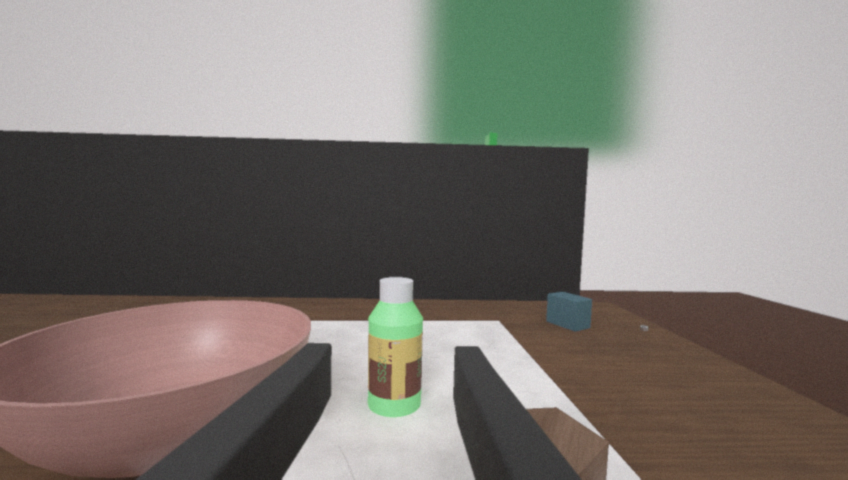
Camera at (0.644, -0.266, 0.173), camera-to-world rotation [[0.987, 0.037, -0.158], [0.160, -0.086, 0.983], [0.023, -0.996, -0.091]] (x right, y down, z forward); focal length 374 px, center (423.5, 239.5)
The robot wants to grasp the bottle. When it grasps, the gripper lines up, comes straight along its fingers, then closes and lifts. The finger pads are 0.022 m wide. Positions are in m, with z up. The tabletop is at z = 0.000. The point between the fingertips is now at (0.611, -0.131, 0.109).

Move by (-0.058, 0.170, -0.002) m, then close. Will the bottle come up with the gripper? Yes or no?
No

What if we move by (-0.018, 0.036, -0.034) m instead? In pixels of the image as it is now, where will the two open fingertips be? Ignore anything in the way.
(325, 402) and (420, 404)

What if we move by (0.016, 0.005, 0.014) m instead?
(375, 335) and (496, 337)

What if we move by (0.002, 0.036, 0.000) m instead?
(365, 339) and (464, 341)

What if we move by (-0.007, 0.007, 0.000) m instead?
(322, 361) and (437, 363)
